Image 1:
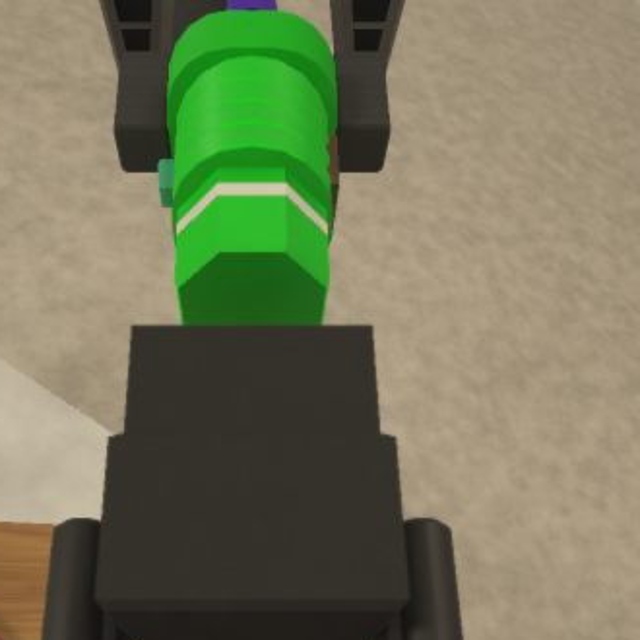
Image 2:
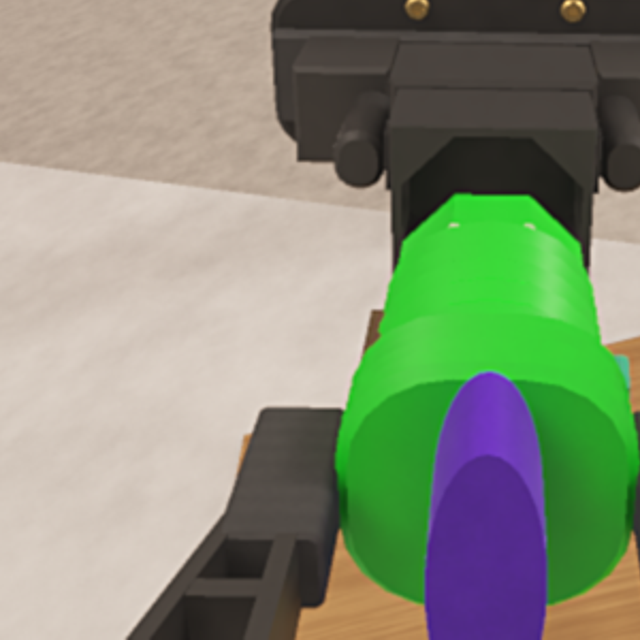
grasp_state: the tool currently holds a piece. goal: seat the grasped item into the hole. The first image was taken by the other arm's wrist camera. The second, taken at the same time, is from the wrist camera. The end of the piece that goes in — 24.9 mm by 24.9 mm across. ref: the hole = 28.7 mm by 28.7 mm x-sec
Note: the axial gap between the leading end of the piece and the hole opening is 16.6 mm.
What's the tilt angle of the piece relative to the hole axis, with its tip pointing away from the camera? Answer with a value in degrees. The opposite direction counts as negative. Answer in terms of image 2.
0
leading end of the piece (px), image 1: (252, 310)
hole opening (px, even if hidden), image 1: (252, 395)
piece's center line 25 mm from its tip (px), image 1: (252, 197)
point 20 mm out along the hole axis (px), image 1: (252, 294)
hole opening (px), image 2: (491, 220)
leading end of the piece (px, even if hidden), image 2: (491, 270)
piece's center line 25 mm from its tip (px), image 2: (489, 368)
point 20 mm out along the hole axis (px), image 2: (490, 282)
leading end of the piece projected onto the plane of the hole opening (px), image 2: (491, 220)
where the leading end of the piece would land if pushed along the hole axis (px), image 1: (252, 395)
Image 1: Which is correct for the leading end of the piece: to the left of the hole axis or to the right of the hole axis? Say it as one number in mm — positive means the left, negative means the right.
0
